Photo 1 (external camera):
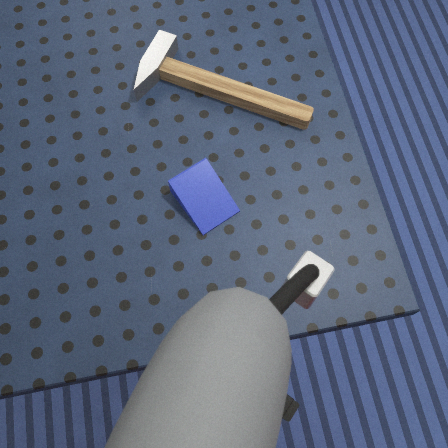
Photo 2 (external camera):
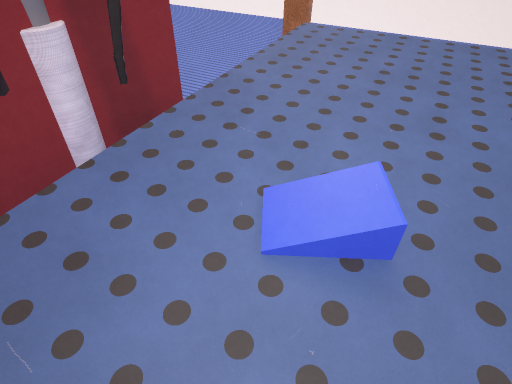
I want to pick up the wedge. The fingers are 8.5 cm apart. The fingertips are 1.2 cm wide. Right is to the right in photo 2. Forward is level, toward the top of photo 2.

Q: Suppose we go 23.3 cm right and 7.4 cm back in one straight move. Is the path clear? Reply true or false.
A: true
